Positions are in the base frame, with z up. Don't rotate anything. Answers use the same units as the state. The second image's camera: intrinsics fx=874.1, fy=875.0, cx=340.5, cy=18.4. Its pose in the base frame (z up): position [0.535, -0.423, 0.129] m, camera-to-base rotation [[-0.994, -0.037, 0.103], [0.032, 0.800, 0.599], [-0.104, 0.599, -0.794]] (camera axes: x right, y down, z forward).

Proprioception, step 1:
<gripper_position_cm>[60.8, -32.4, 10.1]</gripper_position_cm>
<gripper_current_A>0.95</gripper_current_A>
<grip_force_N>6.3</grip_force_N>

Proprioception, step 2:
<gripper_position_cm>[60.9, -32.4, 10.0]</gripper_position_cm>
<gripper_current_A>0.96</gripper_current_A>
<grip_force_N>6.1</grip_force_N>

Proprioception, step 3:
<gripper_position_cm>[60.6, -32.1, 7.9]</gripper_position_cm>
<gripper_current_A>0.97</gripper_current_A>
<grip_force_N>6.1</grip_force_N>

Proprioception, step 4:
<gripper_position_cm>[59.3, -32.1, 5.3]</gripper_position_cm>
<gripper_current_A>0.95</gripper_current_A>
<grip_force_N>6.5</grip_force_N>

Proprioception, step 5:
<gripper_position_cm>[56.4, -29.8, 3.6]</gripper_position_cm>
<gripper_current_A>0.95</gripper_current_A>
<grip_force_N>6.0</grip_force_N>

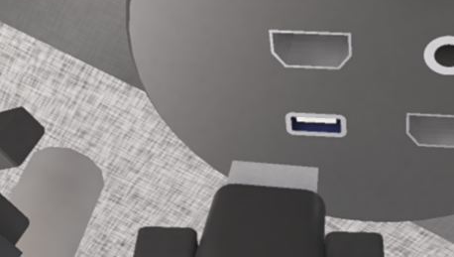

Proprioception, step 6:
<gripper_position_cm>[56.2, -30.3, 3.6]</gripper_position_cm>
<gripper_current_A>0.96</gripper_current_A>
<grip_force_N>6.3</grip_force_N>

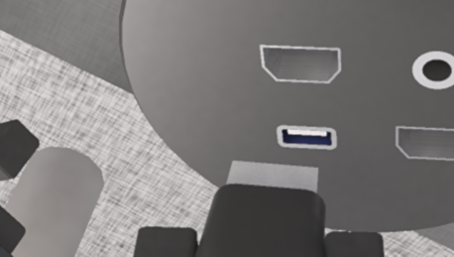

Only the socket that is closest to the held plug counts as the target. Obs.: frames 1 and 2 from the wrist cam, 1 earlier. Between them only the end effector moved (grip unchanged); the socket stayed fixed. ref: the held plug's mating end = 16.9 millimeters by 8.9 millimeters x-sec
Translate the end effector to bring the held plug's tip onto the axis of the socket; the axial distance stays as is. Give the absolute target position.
[56.2, -30.2, 3.6]

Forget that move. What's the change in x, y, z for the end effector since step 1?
[-4.6, 2.1, -6.5]

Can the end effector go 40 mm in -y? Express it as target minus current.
[0.0, -4.0, 0.0]
